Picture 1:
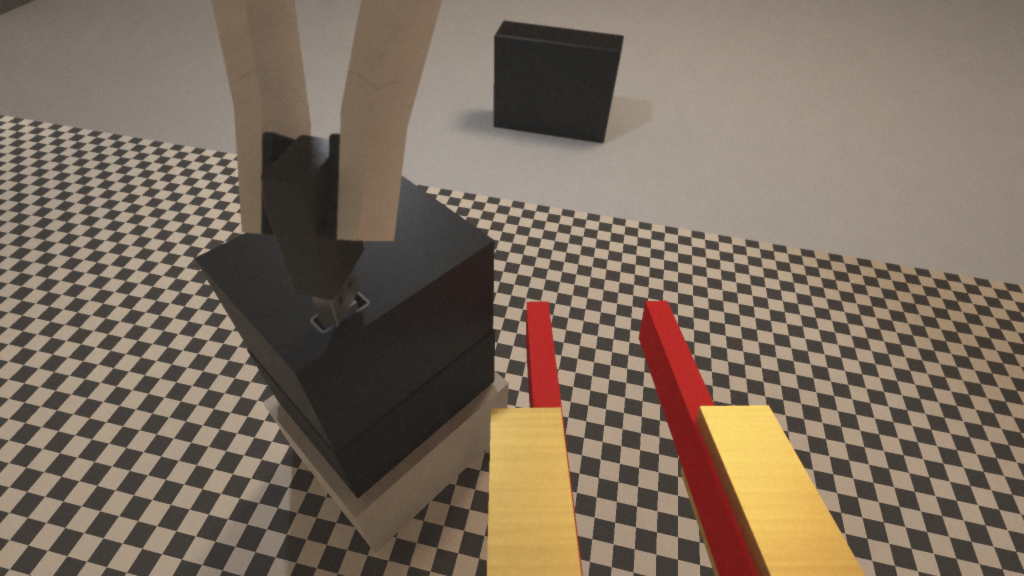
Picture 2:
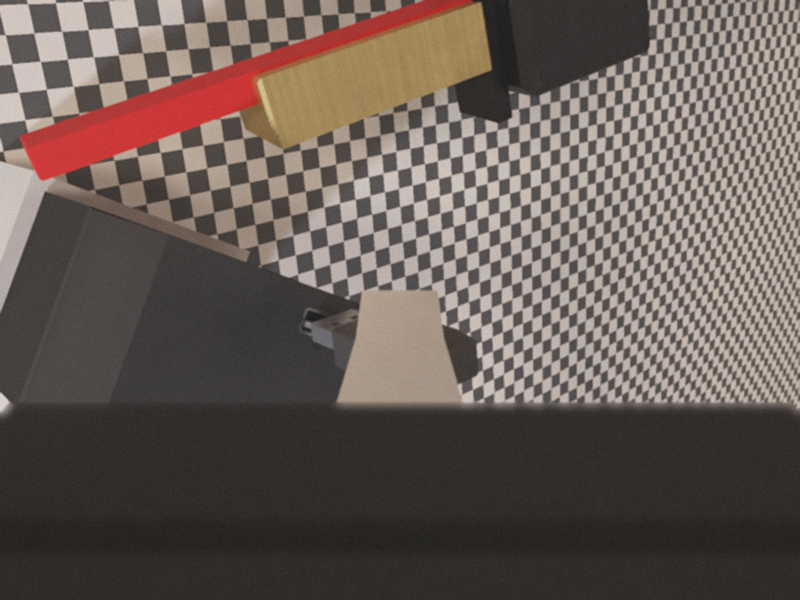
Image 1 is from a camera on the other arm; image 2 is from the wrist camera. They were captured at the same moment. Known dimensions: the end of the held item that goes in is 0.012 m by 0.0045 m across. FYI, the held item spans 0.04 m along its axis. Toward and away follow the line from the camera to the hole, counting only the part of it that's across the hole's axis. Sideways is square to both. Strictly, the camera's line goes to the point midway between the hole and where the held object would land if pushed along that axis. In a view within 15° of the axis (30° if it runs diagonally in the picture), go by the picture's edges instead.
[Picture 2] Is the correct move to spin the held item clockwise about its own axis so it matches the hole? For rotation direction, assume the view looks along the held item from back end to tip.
yes
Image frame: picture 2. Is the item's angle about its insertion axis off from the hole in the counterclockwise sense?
Yes.
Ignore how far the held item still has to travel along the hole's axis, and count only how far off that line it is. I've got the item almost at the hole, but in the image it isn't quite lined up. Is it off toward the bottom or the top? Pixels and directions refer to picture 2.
top
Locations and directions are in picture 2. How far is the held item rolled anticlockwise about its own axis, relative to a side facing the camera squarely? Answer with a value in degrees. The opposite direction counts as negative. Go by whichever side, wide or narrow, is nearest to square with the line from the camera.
34
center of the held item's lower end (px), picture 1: [340, 306]
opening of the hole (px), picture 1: [340, 311]
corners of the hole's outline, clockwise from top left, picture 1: [312, 319], [356, 292], [367, 303], [323, 331]
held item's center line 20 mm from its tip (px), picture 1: [324, 243]
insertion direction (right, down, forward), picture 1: [-0.04, 0.67, 0.74]
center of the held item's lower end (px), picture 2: [332, 324]
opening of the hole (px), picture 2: [324, 326]
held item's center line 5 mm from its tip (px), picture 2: [344, 329]
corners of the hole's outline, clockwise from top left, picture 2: [307, 309], [346, 322], [339, 341], [300, 329]
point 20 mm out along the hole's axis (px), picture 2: [377, 347]
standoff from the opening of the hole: 2.7 mm
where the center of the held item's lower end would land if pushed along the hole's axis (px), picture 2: [325, 322]
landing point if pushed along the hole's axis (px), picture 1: [342, 313]
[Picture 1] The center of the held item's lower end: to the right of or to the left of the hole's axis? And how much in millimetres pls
0.3 mm right
